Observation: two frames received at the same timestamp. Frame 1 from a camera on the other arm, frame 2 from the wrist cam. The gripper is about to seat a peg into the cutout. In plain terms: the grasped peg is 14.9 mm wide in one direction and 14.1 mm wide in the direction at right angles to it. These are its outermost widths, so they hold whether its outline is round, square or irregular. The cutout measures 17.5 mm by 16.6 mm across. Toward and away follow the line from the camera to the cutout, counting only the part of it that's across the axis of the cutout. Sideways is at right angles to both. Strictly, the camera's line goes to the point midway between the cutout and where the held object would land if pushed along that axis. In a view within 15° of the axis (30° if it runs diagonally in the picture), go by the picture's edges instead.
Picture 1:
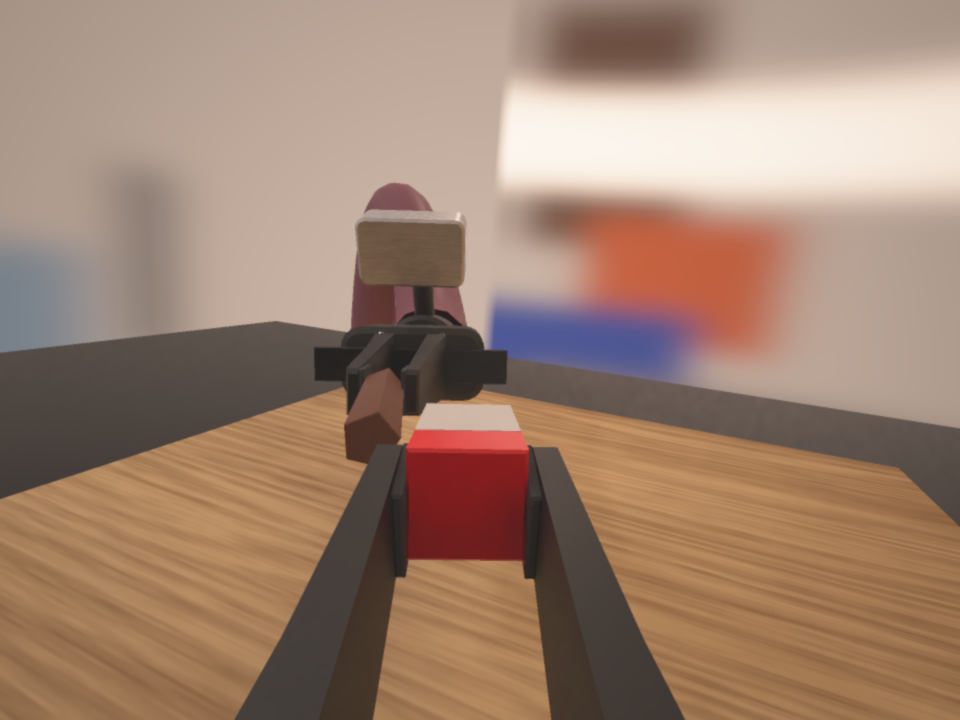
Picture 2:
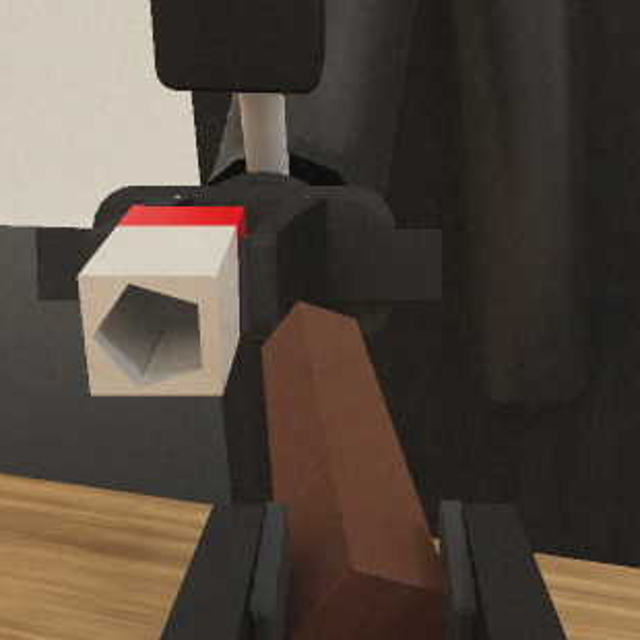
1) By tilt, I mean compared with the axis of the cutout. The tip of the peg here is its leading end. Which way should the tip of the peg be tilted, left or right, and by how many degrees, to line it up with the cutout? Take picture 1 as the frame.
Left, 7 degrees
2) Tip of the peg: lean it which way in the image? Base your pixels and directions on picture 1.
Left
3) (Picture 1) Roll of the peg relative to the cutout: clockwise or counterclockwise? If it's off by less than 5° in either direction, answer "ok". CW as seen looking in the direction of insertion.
ok
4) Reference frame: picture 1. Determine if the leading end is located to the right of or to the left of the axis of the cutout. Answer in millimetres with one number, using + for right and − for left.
-23.2
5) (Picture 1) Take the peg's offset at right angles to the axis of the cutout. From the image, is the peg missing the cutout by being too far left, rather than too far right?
Yes
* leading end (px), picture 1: [370, 440]
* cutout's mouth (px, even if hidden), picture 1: [467, 443]
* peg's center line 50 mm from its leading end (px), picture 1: [380, 398]
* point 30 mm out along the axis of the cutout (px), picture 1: [468, 417]
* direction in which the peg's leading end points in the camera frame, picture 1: [0.13, 0.15, -0.98]
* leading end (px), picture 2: [312, 346]
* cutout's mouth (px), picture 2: [151, 337]
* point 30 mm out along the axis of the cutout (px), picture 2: [107, 426]
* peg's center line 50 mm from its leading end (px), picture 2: [347, 509]
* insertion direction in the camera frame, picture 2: [-0.02, -0.38, 0.92]
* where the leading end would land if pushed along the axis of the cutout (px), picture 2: [313, 339]
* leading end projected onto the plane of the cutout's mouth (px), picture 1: [368, 443]
